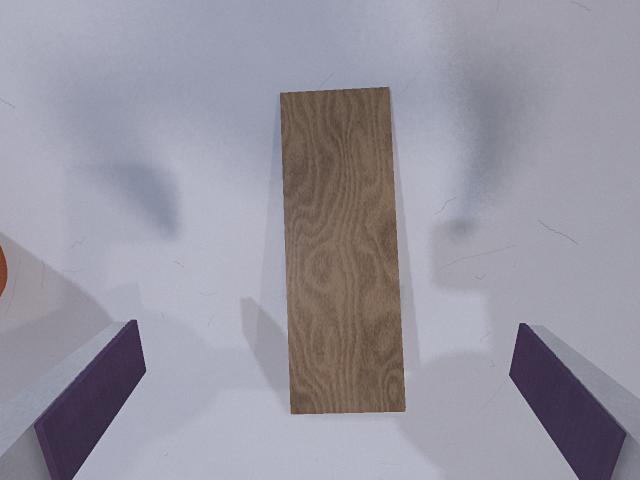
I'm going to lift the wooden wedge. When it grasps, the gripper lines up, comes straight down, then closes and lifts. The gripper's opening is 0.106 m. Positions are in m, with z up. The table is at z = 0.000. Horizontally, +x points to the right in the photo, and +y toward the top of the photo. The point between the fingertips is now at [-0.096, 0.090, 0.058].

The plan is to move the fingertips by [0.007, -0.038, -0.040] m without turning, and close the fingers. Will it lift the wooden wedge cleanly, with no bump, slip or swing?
Yes

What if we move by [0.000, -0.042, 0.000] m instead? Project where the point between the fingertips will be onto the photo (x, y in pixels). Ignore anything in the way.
[326, 458]

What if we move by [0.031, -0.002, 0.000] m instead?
[434, 353]

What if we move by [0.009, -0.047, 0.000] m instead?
[352, 468]

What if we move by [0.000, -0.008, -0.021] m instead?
[326, 330]
